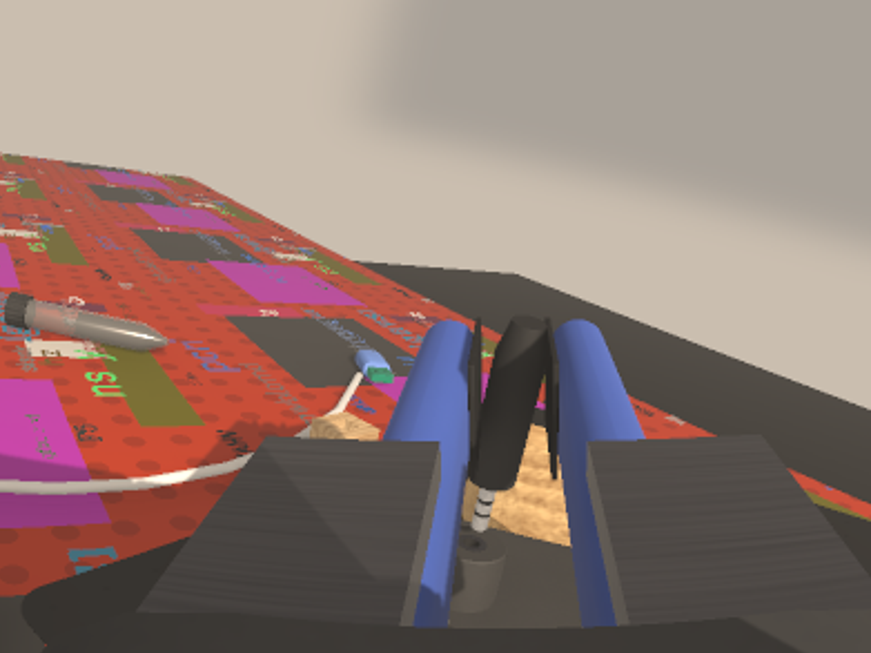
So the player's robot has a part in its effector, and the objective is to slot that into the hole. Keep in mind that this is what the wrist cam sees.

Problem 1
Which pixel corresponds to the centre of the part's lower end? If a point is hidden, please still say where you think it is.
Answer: (478, 528)
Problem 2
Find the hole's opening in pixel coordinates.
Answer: (471, 543)
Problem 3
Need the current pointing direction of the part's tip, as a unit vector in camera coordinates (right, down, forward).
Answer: [-0.22, 0.94, 0.28]
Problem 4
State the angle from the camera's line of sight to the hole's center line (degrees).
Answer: 61
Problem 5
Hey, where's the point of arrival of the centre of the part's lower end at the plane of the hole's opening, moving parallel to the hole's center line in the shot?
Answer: (475, 539)
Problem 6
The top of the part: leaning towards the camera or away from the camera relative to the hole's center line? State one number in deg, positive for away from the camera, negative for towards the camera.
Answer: -9
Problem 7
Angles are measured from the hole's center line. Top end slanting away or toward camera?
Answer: toward
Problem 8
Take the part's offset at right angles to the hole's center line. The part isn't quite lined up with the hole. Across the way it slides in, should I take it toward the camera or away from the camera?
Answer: toward
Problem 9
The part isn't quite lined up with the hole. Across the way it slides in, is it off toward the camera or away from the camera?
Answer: away
